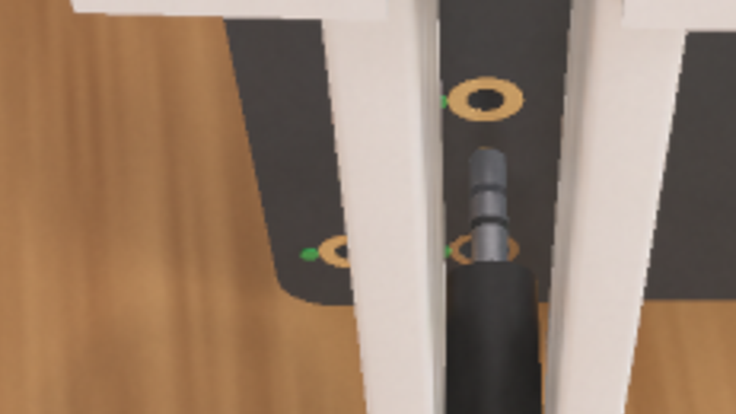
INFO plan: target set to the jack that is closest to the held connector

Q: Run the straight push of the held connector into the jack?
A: Yes. It's lined up and straight, so push it straight in.
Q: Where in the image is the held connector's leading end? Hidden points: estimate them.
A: (487, 154)
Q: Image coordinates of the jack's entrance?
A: (485, 99)
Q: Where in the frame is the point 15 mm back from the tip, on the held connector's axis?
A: (490, 292)
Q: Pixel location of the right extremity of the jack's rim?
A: (505, 99)
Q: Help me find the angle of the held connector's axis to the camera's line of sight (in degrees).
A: 58
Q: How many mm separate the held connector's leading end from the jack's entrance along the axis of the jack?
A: 6.2 mm
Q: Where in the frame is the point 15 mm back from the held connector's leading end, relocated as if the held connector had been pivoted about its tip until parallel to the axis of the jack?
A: (490, 293)
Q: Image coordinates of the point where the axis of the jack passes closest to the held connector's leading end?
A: (487, 154)
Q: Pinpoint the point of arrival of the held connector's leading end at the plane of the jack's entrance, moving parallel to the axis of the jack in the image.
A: (485, 99)
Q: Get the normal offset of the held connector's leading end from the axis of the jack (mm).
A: 0.0
